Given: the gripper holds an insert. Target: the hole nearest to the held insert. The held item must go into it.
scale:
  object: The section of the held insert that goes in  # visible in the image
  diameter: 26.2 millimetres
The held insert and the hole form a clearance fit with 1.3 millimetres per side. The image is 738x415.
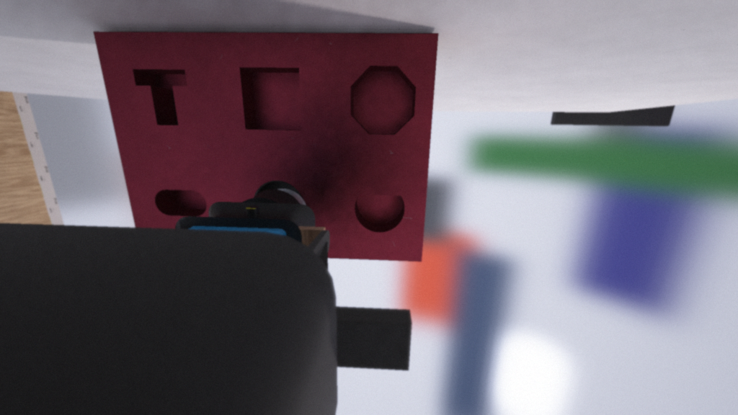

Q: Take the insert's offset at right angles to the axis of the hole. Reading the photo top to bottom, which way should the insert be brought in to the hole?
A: Toward the top
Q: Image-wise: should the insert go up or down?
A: Up
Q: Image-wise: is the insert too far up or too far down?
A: Too far down
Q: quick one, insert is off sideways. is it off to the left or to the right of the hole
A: to the right
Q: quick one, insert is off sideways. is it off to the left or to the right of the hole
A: to the right
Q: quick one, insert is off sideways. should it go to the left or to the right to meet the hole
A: to the left
